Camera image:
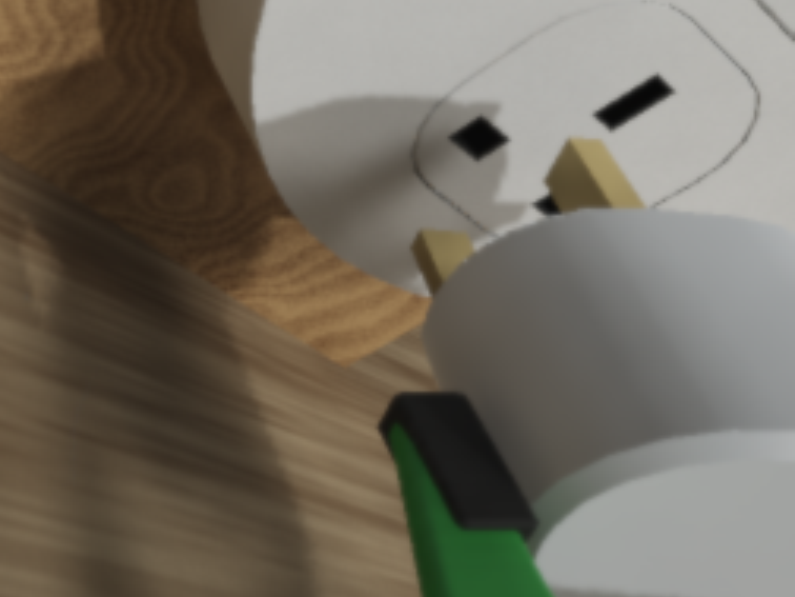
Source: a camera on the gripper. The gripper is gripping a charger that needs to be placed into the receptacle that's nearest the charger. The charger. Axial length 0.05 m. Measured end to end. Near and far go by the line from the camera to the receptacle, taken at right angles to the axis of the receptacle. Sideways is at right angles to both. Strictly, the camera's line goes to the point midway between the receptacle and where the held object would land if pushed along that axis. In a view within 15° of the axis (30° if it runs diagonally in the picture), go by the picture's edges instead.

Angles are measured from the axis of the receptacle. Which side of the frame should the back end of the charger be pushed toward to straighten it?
Right

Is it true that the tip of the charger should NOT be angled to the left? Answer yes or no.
no

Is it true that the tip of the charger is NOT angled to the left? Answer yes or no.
yes

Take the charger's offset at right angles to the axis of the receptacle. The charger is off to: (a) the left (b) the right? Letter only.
a

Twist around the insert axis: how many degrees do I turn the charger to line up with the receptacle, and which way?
37.9°, clockwise
